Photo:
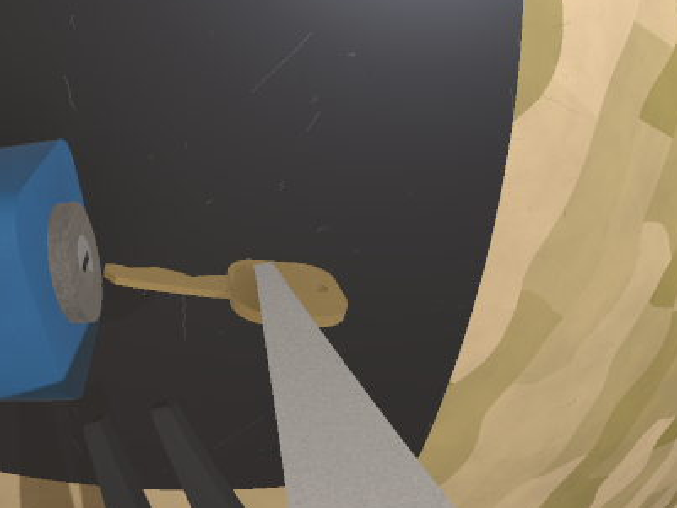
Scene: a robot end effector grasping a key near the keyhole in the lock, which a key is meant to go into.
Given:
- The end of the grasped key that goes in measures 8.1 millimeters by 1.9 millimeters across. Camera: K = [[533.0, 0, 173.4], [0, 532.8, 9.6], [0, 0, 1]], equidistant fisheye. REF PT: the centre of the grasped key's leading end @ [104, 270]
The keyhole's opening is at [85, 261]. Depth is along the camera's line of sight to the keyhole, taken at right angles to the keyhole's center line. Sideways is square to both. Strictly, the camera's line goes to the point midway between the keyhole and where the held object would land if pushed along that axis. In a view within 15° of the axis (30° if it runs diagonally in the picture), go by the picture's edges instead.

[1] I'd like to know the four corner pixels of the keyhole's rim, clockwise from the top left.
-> [87, 249], [89, 257], [84, 273], [81, 265]
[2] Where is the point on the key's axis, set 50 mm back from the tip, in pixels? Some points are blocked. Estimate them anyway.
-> [321, 293]
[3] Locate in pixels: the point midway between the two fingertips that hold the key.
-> [265, 283]
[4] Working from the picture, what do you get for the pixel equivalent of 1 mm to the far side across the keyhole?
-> 1.0
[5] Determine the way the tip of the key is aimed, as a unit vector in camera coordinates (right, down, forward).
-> [-0.99, -0.15, 0.00]
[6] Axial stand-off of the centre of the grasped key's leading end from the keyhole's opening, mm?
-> 7.5 mm
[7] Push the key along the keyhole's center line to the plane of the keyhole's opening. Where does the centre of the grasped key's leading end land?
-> [72, 273]
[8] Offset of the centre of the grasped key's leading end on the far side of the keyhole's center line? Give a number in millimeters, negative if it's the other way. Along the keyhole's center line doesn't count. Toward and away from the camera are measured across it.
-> -14.4
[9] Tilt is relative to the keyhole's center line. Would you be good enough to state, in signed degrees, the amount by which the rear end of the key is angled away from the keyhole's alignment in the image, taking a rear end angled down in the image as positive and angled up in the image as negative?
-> +17°
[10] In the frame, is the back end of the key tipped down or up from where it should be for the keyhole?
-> down
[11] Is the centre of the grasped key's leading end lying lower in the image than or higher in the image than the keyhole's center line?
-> Lower
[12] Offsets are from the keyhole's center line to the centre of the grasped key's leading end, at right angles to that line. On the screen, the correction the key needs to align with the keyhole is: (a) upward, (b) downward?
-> (a) upward
